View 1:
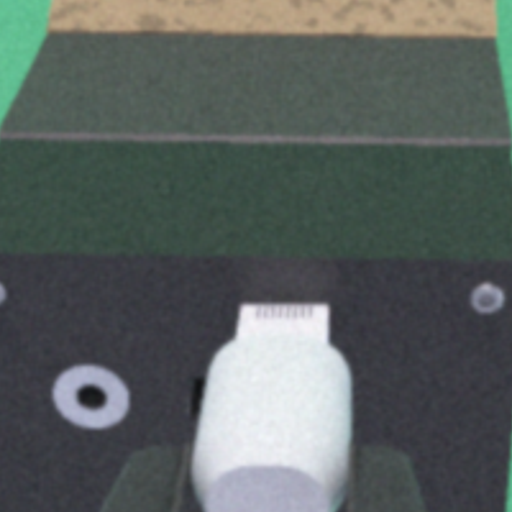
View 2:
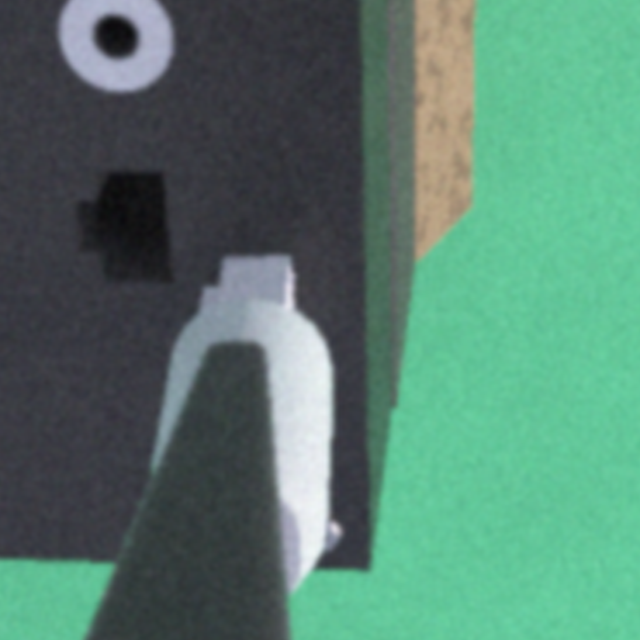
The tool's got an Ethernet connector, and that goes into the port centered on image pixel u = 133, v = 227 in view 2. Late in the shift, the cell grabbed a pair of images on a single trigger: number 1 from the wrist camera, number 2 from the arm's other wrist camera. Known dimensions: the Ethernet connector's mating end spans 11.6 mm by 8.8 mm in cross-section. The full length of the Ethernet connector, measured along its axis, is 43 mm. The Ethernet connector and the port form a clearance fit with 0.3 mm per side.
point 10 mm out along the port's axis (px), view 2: (114, 272)
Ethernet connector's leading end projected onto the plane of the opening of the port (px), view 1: (285, 325)
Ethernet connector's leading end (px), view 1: (285, 327)
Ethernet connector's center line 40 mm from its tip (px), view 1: (268, 492)
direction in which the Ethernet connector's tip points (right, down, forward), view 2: [0.01, -0.55, 0.84]
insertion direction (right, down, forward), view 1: [0.01, -0.61, 0.79]
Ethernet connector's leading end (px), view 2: (260, 307)
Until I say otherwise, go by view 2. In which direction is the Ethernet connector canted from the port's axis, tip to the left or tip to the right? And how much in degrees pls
left, 4°
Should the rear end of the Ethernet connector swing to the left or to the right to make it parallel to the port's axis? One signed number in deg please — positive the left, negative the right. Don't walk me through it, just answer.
4
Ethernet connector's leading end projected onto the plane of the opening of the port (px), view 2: (261, 305)
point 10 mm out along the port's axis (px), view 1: (222, 441)
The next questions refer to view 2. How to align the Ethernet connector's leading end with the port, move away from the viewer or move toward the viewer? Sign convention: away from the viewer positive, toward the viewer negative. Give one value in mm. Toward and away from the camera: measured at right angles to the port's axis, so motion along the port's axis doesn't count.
-3.6
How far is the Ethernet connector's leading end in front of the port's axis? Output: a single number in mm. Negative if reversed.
-3.6
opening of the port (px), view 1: (228, 399)
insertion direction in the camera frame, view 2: [0.08, -0.54, 0.84]
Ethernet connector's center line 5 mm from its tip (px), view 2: (258, 331)
